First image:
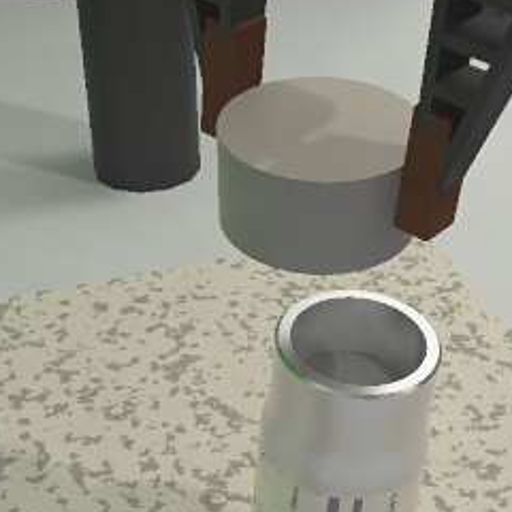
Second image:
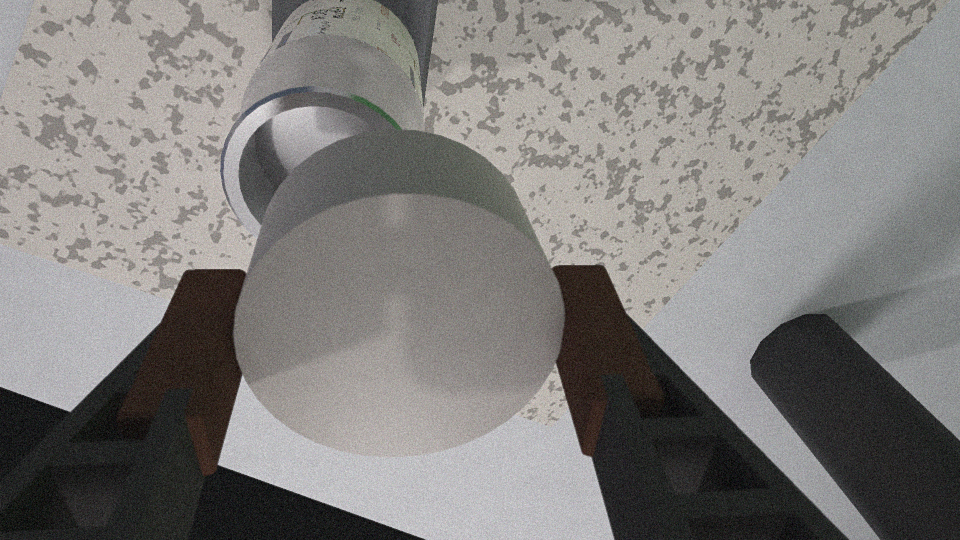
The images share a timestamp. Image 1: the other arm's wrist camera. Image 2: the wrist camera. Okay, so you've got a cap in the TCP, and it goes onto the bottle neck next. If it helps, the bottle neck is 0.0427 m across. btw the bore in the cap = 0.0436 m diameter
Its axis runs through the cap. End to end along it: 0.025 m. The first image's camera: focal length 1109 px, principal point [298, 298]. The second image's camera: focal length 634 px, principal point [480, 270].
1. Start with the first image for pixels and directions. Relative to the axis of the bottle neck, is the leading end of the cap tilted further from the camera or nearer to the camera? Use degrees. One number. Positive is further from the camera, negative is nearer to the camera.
1
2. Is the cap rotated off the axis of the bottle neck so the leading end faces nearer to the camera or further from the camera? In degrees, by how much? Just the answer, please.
1° further
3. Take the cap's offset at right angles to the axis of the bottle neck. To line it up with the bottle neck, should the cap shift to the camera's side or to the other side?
the camera's side
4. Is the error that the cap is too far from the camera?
Yes
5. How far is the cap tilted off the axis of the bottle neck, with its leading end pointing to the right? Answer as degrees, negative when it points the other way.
3
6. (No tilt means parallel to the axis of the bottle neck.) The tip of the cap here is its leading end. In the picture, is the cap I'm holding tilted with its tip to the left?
No
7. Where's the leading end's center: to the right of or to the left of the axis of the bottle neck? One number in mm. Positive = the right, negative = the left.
-14
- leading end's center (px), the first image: [318, 216]
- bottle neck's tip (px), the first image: [358, 339]
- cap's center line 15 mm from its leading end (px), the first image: [320, 163]
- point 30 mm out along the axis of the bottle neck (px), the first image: [373, 242]
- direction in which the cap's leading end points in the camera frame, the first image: [-0.03, 0.78, 0.62]
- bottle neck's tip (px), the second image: [323, 184]
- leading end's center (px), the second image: [399, 257]
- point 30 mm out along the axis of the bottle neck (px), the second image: [306, 260]
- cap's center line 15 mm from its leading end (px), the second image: [402, 304]
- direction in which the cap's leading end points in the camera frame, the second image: [-0.15, -0.52, 0.84]
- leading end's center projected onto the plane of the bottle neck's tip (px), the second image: [398, 183]
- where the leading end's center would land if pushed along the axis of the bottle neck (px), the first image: [307, 311]
